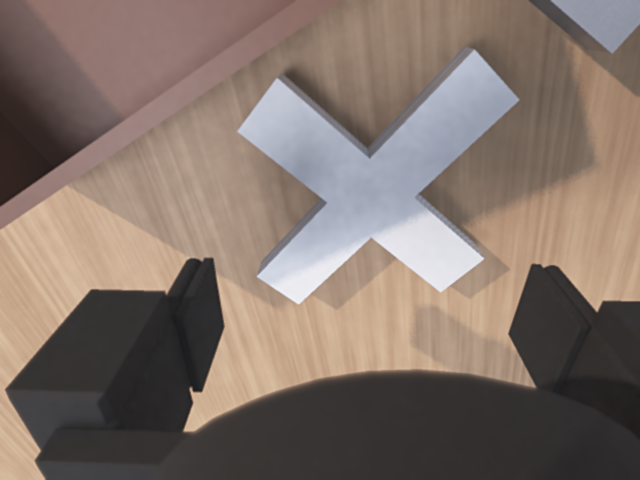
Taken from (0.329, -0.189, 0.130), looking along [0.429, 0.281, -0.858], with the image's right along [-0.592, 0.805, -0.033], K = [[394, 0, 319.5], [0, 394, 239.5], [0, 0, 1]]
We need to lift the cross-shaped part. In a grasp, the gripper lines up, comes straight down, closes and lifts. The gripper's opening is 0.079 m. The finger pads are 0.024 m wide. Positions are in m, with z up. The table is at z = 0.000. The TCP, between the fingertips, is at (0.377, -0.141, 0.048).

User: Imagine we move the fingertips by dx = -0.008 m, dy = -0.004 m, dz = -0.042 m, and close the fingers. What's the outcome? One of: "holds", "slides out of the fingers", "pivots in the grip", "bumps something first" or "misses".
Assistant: holds
